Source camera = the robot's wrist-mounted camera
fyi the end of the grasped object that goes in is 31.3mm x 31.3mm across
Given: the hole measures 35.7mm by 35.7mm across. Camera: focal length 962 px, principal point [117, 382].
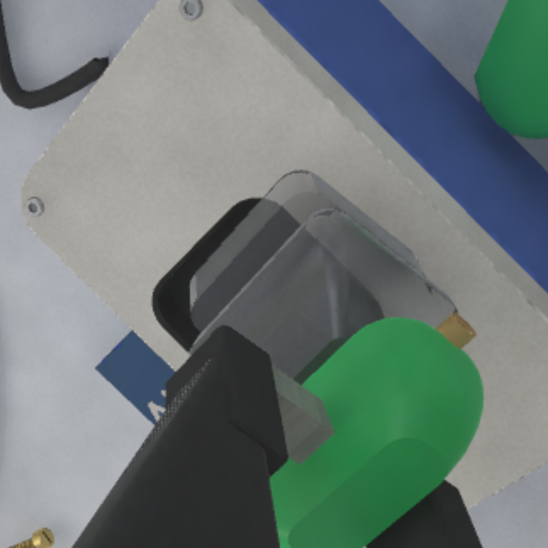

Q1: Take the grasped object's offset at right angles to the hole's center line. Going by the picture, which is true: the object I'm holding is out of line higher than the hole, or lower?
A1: higher
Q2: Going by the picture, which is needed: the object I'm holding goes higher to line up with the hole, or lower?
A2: lower
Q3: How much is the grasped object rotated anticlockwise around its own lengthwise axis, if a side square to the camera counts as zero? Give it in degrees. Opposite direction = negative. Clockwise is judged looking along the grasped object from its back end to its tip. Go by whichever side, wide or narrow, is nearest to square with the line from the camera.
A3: 34
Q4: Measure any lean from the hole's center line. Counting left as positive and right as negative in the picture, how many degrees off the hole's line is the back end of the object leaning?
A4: -21°
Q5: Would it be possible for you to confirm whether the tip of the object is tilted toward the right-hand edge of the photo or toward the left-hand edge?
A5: It is tilted toward the left-hand edge.
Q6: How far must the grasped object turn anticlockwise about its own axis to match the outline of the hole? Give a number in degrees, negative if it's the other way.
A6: -1
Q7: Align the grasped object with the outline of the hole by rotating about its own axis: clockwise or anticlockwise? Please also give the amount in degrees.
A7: clockwise, 1°
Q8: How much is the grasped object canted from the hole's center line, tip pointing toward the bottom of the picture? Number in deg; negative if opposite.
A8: -1
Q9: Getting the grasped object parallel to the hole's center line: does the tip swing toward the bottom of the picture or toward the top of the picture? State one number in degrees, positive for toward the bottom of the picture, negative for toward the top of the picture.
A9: 1
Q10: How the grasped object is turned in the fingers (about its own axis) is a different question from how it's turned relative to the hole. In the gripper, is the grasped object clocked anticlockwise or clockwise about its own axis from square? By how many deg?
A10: 0°
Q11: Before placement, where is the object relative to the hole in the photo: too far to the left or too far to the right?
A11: It's too far to the right.
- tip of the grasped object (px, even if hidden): [301, 274]
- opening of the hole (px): [262, 313]
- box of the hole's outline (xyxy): [143, 187, 394, 423]
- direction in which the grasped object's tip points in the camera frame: [0.04, -0.53, 0.85]
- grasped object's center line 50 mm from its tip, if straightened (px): [210, 409]
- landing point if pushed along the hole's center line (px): [311, 260]
